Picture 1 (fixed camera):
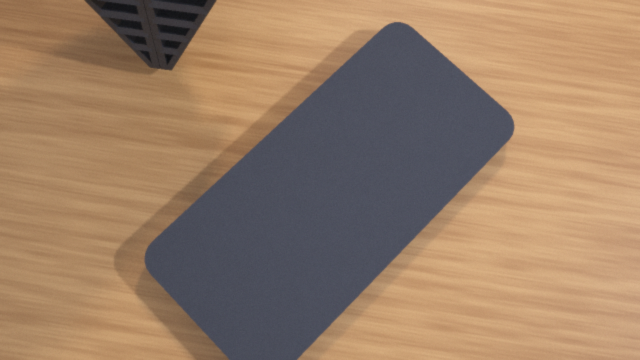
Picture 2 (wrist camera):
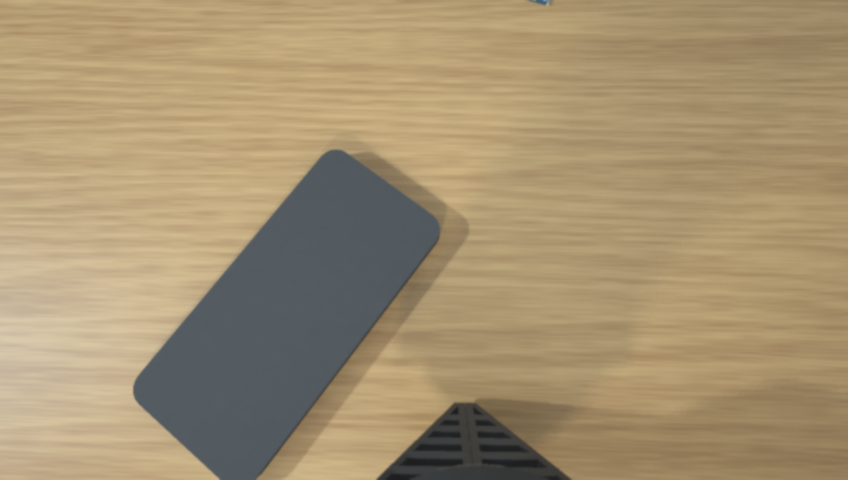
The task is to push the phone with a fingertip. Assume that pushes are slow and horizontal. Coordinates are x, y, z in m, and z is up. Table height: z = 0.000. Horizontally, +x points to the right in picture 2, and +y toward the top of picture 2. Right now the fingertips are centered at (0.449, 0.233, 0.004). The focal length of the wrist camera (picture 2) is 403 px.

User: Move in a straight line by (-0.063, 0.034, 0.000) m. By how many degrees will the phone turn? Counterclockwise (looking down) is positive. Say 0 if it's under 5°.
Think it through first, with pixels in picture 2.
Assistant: The push goes from (464, 409) to (314, 322).
In picture 2, it goes mostly left.
The center of mass is at (293, 306).
The push's line passes through the center of mass.
Pushing left, through the center of mass, slides it with almost no turn.
Answer: 0
